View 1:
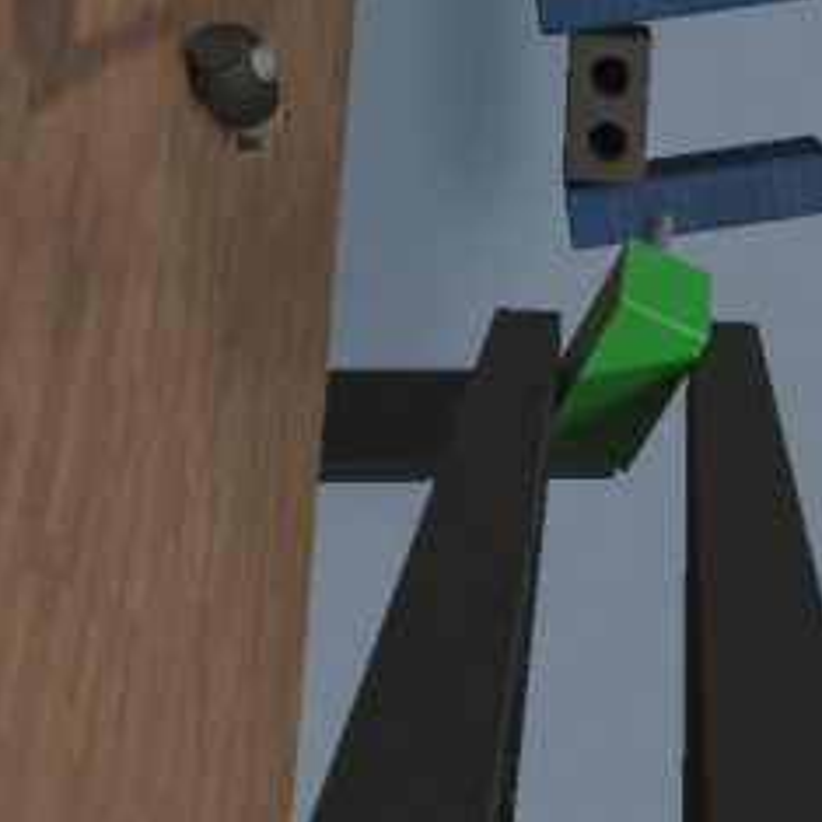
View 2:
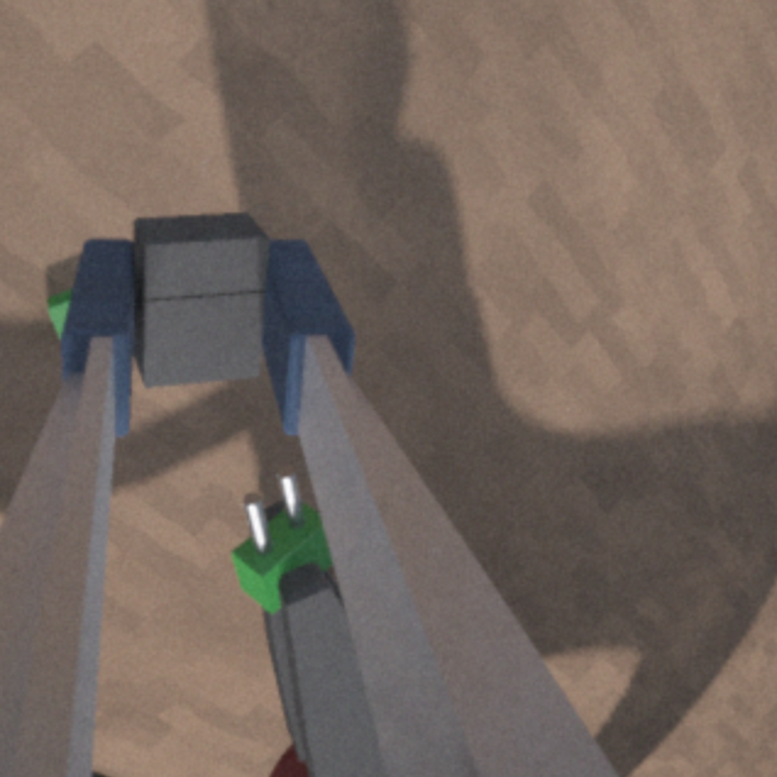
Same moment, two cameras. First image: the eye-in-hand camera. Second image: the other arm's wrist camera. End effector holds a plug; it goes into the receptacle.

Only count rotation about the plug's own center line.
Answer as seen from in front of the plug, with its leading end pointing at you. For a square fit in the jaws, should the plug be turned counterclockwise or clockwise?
clockwise
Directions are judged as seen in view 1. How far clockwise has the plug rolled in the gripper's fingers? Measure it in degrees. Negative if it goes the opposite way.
23.4
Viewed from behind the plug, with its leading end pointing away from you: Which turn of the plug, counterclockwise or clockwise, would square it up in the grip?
counterclockwise
